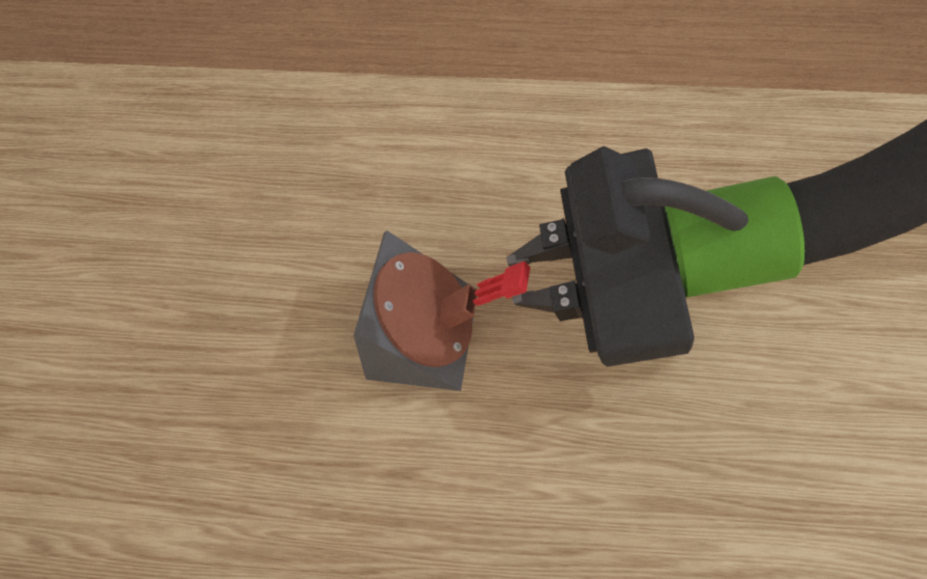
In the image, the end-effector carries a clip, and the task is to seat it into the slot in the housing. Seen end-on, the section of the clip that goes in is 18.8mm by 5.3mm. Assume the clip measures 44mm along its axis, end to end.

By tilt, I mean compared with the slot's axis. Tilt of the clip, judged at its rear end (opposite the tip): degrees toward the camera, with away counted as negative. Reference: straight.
-2.5°
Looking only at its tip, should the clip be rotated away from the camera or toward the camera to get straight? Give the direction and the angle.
Away from the camera, 2.5°
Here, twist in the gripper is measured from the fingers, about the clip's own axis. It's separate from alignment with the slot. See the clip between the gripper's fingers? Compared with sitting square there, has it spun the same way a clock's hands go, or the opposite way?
It has spun the same way as a clock's hands, by 25.6°.
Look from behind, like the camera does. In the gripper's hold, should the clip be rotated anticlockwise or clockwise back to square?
It should be rotated anticlockwise by 25.6 degrees.
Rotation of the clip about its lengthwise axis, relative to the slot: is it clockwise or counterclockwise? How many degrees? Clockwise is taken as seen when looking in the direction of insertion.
1.3° clockwise
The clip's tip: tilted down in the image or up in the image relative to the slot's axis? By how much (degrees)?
6.3° up
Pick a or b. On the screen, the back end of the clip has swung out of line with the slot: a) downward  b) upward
a
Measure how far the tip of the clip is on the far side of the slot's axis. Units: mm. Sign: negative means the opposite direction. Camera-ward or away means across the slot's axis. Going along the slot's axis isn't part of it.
5.5
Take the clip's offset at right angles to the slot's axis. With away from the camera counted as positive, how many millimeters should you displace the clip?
-5.5 mm
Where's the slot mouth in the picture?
(471, 300)
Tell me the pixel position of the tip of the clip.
(477, 294)
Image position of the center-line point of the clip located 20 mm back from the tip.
(498, 286)
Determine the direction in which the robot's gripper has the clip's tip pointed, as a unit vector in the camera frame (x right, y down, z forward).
[-0.73, 0.29, 0.62]
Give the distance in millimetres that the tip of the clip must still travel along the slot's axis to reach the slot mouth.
2.7 mm
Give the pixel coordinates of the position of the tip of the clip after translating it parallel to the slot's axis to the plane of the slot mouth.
(474, 296)
